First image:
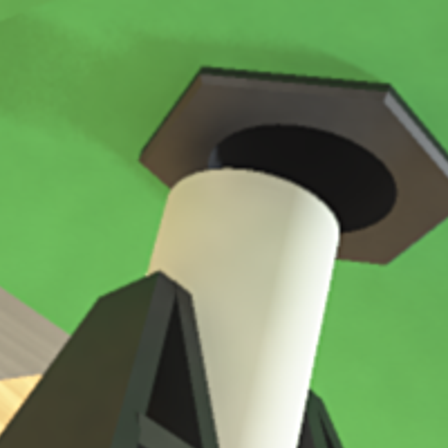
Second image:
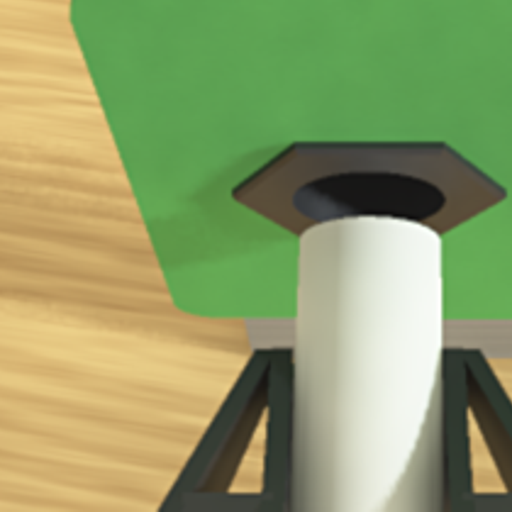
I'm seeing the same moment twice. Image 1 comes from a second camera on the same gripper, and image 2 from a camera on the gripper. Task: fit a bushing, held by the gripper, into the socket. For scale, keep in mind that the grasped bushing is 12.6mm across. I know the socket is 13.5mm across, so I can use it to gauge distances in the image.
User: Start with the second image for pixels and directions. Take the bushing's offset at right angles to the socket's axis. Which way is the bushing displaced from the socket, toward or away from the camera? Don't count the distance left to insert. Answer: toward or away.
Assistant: away
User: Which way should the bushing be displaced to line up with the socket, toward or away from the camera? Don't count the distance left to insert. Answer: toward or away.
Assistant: toward
